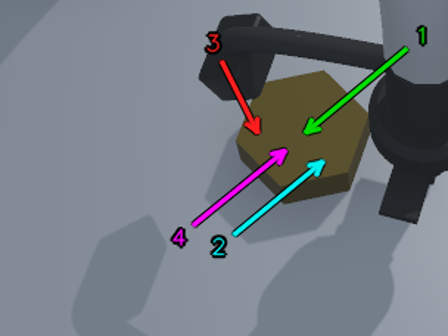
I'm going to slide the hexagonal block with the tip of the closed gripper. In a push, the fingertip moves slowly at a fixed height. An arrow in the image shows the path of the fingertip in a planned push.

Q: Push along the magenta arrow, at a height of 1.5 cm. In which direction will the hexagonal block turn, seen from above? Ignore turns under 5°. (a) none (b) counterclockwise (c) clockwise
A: a
